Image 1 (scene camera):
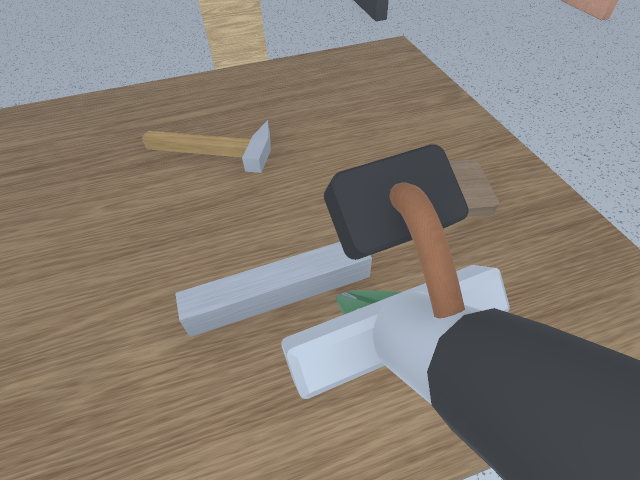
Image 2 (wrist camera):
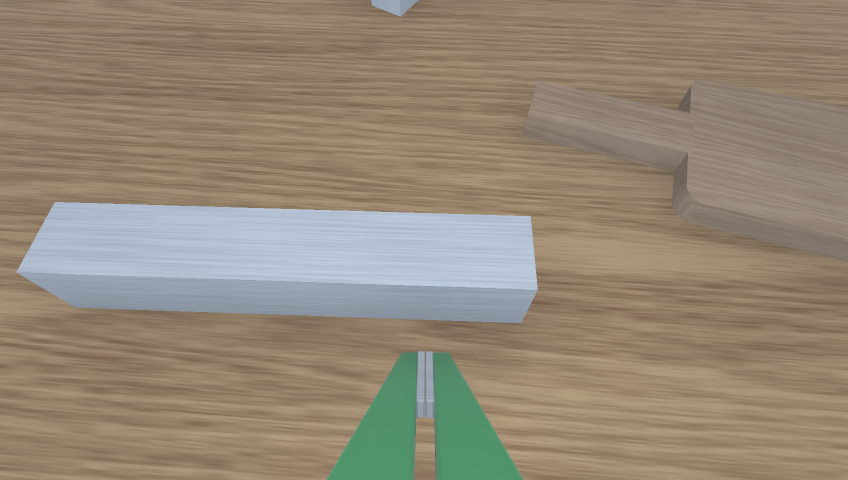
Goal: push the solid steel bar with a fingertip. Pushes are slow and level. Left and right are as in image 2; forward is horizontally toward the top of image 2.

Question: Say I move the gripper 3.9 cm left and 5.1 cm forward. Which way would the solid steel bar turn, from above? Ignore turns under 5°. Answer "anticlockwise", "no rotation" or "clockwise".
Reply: anticlockwise

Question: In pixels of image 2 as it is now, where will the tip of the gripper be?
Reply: (326, 231)

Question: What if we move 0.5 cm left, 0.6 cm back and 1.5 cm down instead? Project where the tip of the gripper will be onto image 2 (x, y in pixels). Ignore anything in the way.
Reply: (412, 387)

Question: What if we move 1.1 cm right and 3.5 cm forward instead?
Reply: (454, 266)

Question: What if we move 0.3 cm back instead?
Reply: (425, 367)
